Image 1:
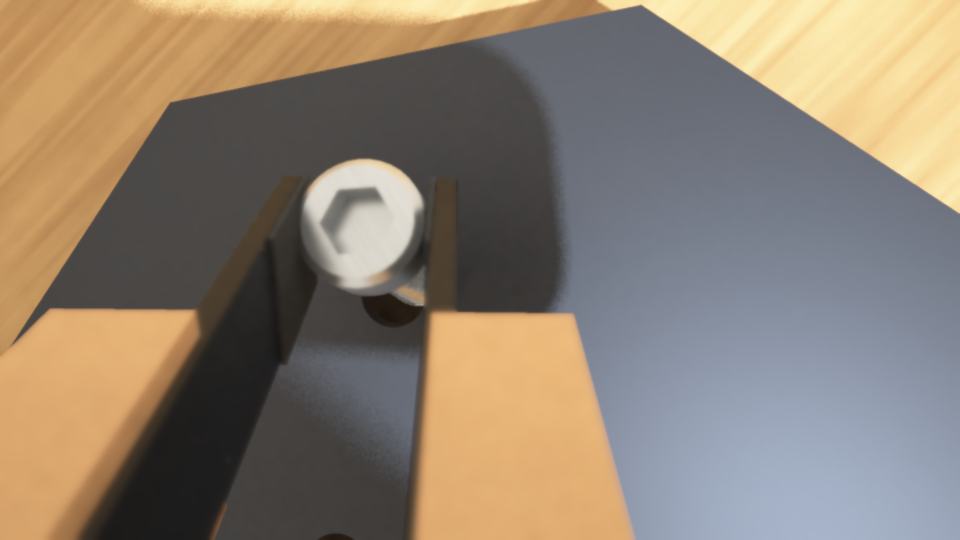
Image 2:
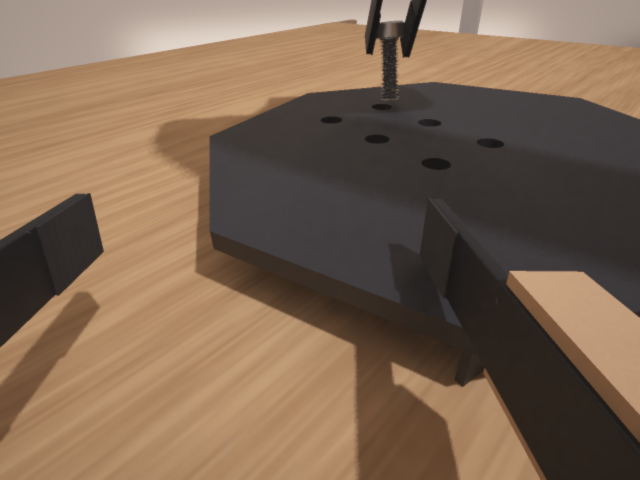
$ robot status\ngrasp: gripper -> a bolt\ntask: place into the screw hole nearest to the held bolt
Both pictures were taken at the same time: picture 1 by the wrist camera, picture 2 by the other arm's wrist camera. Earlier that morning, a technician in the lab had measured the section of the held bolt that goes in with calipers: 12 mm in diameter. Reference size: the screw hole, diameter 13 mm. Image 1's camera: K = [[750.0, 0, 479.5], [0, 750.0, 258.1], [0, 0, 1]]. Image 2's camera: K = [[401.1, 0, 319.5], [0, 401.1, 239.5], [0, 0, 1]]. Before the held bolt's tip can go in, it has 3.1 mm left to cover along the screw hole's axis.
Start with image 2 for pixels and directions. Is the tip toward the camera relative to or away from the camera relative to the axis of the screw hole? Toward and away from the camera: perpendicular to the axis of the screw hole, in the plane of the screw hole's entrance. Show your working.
Tip at (390, 99), screw hole at (381, 106)
Gap along the axis ≈ 3.1 mm
Pushed straight in, it lands at (389, 104)
Its miss has a component of 2.3 px away from the camera
Scale that way ≈ 0.47 px/mm
Offset = 2.3 / 0.47 = 4.9 mm
Answer: Away

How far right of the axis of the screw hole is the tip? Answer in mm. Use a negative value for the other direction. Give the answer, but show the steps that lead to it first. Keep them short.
Tip at (390, 99), screw hole at (381, 106)
Gap along the axis ≈ 3.1 mm
Pushed straight in, it lands at (389, 104)
Its miss has a component of 8.1 px right
Scale that way ≈ 1.6 px/mm
Offset = 8.1 / 1.6 = 5.1 mm
Answer: 5.1

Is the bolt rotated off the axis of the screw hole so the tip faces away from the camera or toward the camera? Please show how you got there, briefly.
If it were straight, the bolt would be seen about 74° from end-on
It's seen about 86° from end-on
Its back end leans 86 - 74 = 12° away from the camera, so its tip points toward the camera
Answer: Toward

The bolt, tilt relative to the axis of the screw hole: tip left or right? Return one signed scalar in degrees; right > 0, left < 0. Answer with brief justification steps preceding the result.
Tip at (390, 99)
30 mm back along its center line: (389, 47)
If it were straight, that would be at (394, 47)
The difference has a component of 4.7 px left
At about 1.7 px/mm, that's 4.7 / 1.7 = 2.8 mm
Its back end leans asin(2.8 / 30) = 5° that way, so its tip points right
Answer: 5

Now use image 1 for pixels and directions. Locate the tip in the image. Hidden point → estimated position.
(420, 276)

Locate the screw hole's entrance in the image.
(393, 294)

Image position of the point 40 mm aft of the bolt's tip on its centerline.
(363, 226)

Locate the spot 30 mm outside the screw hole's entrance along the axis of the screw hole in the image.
(357, 305)

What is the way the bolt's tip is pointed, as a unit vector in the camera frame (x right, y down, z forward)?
[0.13, 0.20, 0.97]

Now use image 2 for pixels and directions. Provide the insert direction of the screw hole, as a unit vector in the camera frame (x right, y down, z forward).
[0.03, 0.82, 0.57]

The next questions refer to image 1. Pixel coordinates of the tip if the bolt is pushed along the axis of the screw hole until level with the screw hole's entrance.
(422, 275)

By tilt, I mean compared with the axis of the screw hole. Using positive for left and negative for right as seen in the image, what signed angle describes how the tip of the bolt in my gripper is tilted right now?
-3°
